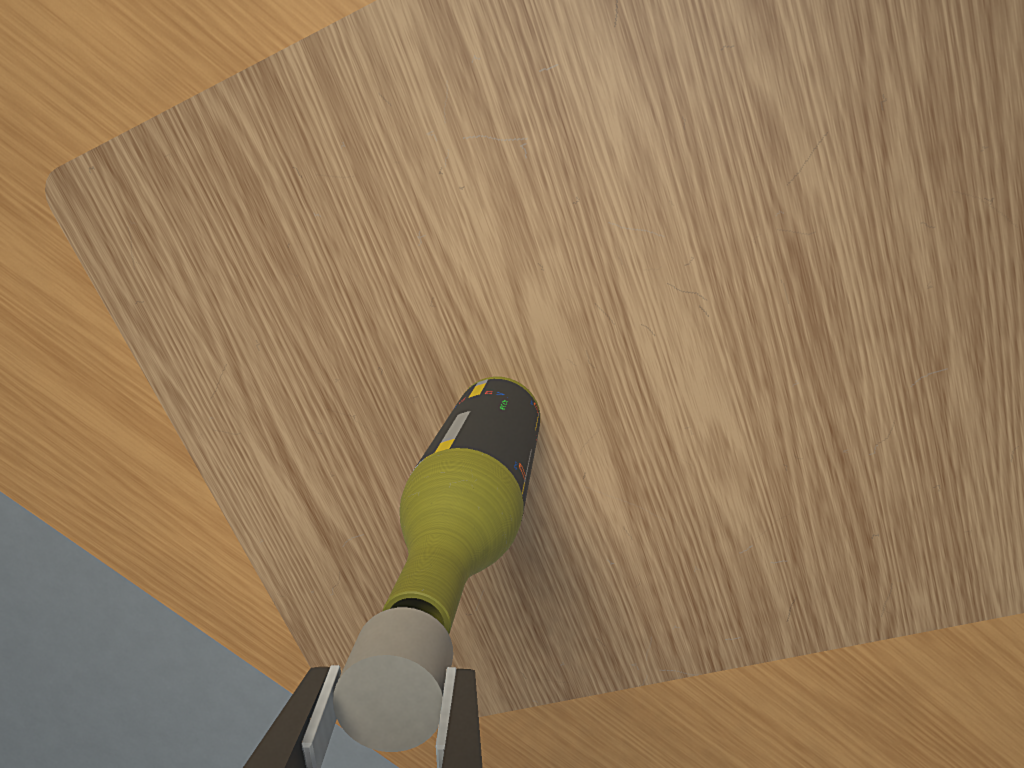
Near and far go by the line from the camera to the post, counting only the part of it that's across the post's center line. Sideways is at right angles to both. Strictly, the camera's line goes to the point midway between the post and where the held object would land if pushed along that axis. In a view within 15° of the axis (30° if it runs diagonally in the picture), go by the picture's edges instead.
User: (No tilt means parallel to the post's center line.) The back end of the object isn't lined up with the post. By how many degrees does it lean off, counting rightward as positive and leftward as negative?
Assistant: +3°
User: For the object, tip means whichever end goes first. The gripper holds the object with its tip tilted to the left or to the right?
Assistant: The tip is tilted to the left.
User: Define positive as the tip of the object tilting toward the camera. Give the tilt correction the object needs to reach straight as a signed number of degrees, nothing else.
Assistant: 8
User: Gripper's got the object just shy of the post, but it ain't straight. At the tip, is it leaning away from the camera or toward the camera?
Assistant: Away
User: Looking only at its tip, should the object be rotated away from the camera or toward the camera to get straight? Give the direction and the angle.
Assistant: Toward the camera, 8°
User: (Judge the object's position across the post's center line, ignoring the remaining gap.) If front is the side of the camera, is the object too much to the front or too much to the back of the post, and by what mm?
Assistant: Too much to the back, 0.8 mm.
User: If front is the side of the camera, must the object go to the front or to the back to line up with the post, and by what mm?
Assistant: To the front, 0.8 mm.
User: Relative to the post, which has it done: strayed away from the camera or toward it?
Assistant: away
